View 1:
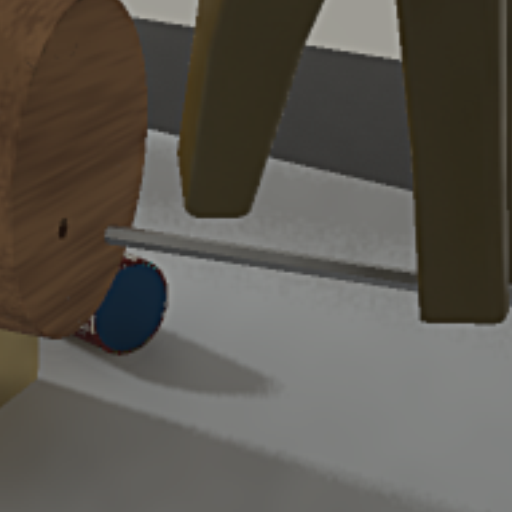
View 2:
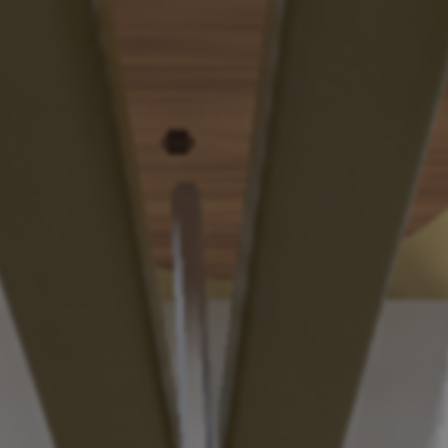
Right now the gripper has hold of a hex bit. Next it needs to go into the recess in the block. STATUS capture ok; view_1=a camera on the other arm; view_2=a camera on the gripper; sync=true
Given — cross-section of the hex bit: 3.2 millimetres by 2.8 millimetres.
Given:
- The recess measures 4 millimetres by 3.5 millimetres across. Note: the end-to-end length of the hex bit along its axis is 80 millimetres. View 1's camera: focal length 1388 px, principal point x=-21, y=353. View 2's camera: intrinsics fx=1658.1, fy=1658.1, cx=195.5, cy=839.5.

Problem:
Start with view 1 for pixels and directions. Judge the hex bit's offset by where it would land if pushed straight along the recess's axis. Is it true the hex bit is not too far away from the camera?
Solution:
No

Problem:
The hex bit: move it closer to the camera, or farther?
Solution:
Closer

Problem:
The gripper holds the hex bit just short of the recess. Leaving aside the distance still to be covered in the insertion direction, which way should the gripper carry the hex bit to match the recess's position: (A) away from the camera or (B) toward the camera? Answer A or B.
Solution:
B
